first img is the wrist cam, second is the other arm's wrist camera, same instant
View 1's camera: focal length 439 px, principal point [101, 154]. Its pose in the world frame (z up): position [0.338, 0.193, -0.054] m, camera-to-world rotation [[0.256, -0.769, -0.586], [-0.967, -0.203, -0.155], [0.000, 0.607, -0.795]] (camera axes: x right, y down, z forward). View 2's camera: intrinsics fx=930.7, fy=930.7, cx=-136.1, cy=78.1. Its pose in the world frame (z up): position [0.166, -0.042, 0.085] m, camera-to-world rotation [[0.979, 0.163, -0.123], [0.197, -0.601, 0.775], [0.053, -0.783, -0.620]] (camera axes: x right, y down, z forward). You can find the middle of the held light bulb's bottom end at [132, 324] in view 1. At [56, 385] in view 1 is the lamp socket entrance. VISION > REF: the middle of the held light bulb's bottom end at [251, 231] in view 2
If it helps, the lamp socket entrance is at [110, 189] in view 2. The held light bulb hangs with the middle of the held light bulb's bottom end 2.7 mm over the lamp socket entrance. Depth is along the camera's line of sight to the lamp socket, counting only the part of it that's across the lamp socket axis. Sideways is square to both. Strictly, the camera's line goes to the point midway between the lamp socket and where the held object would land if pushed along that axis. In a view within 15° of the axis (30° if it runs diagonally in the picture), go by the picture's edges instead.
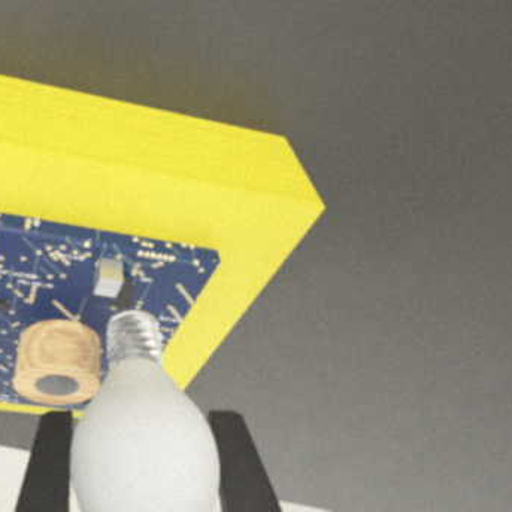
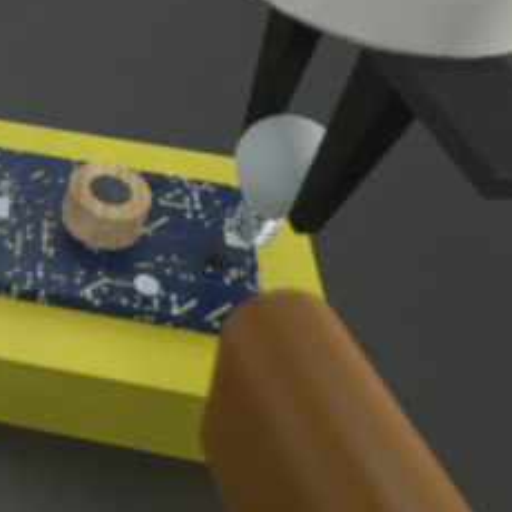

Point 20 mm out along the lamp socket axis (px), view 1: [50, 467]
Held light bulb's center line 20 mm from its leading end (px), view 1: [139, 416]
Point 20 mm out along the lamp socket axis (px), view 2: [125, 141]
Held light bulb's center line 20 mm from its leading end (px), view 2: [276, 183]
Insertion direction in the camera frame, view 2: [-0.05, 0.78, 0.62]
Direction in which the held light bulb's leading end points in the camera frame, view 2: [-0.09, 0.77, 0.63]
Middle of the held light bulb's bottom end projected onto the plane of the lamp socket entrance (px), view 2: [248, 238]
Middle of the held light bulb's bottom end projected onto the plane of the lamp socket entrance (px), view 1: [131, 314]
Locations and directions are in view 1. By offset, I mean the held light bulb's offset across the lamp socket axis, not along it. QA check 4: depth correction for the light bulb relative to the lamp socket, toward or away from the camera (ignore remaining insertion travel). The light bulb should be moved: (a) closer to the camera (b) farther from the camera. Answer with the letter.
b
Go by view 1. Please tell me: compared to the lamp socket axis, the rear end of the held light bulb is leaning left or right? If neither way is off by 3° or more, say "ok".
ok
